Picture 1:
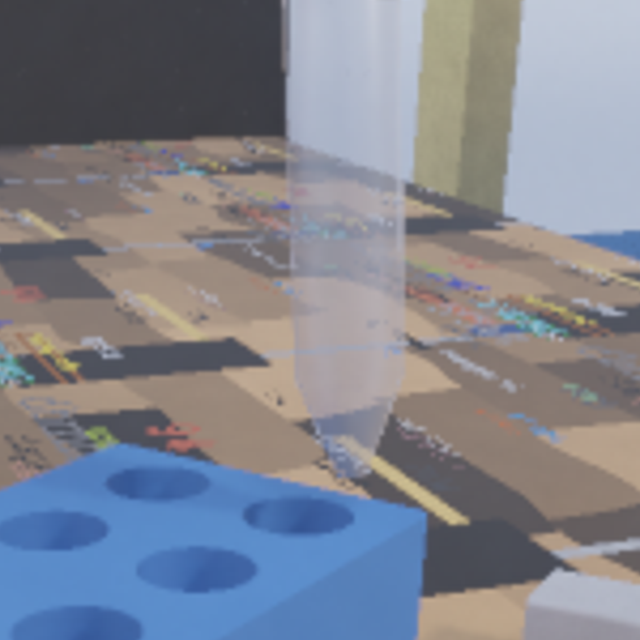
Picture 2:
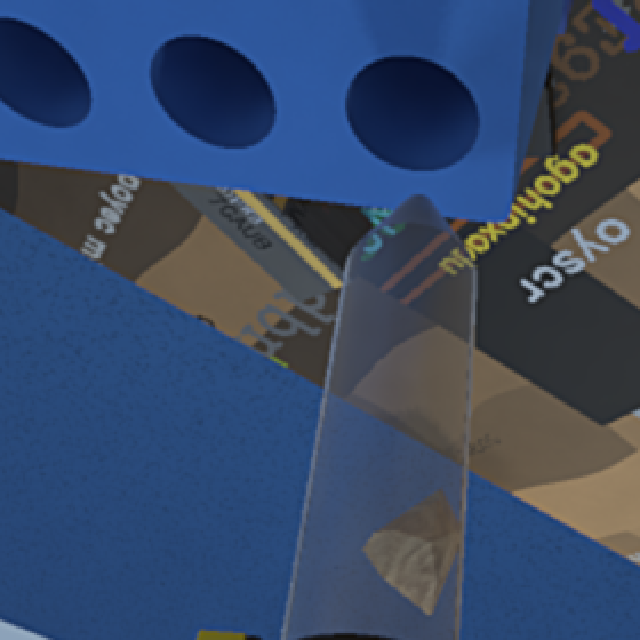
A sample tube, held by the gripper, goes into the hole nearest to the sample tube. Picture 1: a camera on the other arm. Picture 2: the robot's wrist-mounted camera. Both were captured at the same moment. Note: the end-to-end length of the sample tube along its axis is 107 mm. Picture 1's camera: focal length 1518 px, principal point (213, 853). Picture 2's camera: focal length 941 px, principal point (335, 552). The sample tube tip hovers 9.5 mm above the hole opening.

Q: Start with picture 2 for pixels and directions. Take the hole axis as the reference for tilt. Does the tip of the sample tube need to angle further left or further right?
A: Further right
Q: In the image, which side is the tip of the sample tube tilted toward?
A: Left
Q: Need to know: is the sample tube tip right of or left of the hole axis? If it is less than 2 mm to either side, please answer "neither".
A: right
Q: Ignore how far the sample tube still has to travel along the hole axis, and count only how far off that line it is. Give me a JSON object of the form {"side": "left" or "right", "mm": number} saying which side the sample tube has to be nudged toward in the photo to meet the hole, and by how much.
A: {"side": "left", "mm": 5.8}
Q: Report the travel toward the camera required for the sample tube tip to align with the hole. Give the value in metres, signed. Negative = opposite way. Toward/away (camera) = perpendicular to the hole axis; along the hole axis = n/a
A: 0.0093
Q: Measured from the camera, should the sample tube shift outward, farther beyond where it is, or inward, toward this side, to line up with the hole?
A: Inward
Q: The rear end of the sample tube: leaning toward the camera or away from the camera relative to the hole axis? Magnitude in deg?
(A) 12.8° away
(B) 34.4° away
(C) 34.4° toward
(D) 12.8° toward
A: D
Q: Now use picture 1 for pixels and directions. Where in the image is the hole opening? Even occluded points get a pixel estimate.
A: (297, 515)
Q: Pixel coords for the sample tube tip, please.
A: (351, 477)
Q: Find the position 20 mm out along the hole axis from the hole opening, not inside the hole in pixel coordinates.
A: (301, 420)
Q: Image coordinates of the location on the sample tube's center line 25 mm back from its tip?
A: (348, 347)
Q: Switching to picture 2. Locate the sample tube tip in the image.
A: (418, 207)
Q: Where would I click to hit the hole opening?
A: (411, 117)
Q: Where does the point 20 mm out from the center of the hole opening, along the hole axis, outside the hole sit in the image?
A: (382, 204)
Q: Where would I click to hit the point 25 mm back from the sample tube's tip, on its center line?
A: (407, 301)
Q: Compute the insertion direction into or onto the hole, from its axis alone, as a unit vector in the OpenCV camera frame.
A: [0.27, -0.89, 0.38]
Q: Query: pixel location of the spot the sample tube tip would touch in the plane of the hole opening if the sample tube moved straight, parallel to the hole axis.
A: (430, 168)
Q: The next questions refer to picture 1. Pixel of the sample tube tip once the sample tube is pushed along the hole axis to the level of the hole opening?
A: (349, 521)
